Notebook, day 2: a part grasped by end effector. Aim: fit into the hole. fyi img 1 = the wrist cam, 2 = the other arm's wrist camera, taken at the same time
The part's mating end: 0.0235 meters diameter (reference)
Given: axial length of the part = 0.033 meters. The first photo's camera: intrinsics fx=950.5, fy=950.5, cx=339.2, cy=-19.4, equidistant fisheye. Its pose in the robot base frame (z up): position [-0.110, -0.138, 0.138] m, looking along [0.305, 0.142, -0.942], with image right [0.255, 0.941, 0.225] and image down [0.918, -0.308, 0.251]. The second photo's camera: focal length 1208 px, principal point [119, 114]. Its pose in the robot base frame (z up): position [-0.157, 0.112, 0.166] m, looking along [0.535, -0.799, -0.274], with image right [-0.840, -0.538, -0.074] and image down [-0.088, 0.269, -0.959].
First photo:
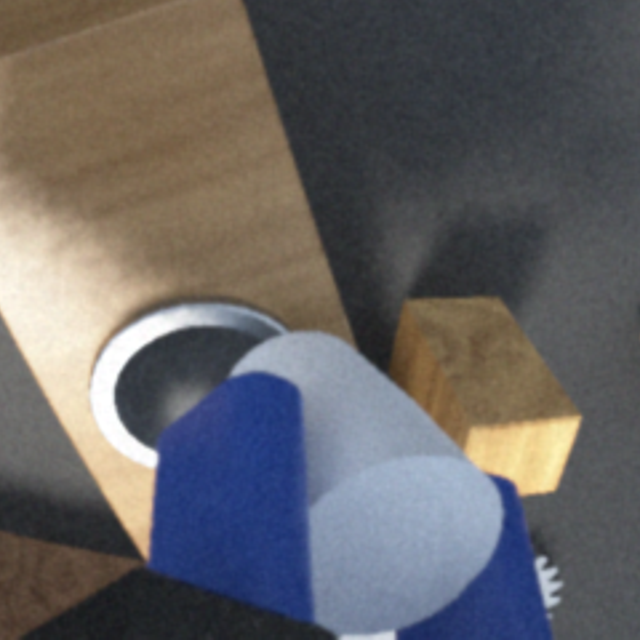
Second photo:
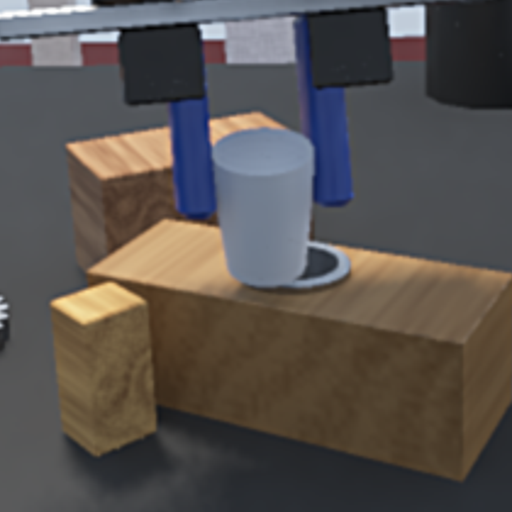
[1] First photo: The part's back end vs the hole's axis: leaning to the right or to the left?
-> right
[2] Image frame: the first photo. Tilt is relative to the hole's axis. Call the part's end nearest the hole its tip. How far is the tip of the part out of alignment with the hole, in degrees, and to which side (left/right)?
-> 8 degrees, left
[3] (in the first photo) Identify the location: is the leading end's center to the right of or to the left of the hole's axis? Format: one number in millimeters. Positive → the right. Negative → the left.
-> +11.9
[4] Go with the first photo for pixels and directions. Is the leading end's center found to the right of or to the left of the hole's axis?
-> right
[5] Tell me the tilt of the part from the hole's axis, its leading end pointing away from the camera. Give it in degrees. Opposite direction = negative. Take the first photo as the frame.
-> +6
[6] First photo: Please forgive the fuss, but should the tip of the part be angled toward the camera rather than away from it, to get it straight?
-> Yes
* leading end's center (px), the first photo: [295, 398]
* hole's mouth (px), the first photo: [202, 396]
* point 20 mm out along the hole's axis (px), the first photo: [220, 501]
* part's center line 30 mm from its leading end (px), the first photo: [383, 535]
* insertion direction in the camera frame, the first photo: [-0.22, -0.25, 0.94]
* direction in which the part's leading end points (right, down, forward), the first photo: [-0.34, -0.12, 0.93]
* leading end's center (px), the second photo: [265, 264]
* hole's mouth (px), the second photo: [293, 262]
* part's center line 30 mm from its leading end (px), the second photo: [262, 161]
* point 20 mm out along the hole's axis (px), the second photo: [290, 190]
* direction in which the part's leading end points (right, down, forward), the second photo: [0.08, 0.89, 0.44]
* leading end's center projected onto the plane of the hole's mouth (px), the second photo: [266, 277]
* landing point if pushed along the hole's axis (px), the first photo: [290, 380]
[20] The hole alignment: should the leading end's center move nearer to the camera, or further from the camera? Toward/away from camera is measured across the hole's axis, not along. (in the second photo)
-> further
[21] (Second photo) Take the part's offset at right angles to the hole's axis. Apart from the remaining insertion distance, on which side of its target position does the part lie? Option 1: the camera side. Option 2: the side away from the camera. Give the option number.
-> 1
